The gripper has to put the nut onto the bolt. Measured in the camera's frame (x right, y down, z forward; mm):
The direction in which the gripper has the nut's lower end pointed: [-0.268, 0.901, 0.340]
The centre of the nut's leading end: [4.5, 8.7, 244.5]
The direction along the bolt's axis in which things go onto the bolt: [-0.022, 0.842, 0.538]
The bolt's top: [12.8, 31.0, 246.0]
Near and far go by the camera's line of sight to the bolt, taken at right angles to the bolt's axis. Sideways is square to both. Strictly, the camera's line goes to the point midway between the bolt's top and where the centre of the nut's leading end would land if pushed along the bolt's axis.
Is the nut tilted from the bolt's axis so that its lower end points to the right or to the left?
Left
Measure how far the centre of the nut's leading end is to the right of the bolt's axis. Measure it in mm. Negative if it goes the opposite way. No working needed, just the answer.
-9
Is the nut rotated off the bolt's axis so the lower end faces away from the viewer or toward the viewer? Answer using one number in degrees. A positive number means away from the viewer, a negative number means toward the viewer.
-13
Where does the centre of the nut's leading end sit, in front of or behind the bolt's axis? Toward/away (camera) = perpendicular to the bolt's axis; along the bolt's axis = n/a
Behind
